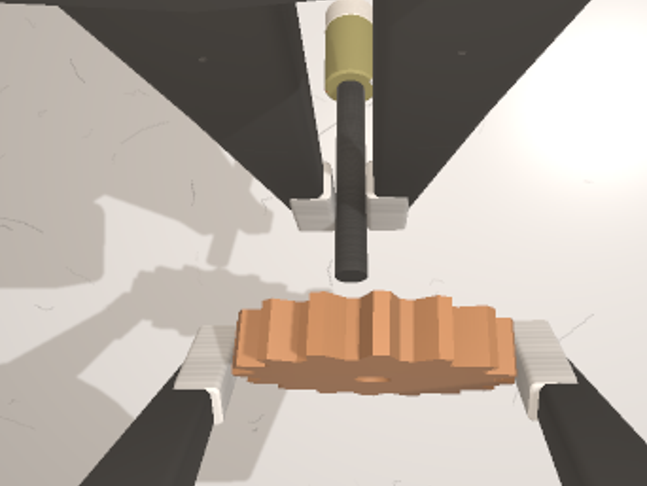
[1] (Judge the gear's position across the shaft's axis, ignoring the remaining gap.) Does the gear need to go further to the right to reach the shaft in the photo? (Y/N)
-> N
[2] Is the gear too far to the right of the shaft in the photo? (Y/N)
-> Y
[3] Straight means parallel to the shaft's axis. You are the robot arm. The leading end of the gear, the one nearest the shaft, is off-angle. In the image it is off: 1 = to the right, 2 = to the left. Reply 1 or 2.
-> 1
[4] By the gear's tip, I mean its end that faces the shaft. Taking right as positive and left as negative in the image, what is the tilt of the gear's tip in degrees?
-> 2°
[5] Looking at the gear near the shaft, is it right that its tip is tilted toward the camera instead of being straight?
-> Yes
